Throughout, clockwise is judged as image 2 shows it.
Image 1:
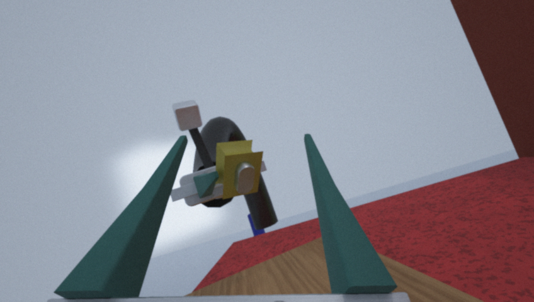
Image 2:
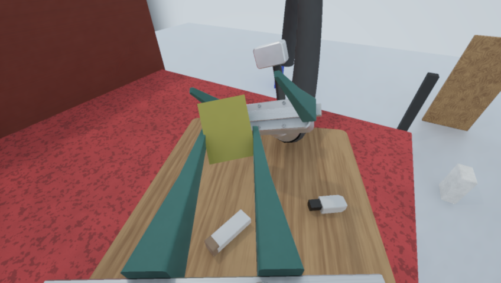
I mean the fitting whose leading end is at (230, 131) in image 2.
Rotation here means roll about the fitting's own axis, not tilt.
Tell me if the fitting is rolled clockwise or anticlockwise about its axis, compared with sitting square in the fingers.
Anticlockwise
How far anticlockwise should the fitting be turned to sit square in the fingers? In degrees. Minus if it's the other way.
-11
